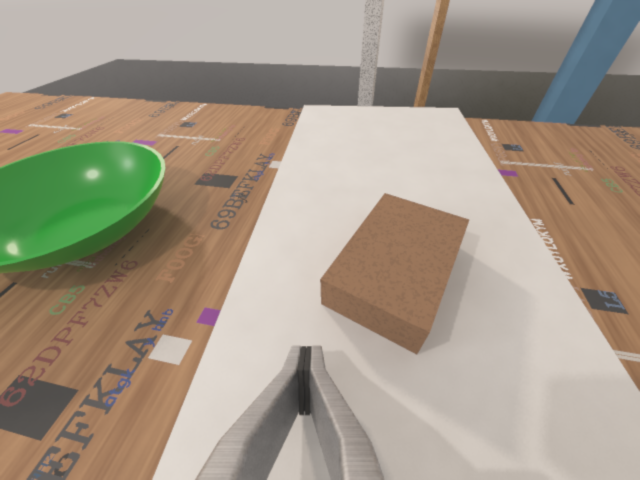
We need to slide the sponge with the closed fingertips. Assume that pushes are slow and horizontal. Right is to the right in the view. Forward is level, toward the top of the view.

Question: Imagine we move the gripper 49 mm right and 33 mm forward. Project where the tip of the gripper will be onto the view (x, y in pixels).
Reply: (391, 308)

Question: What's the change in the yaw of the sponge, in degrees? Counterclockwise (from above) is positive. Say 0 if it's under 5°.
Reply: 12

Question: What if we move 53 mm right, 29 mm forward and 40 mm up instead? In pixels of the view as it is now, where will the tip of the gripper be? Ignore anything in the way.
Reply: (413, 271)

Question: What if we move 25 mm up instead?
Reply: (303, 344)
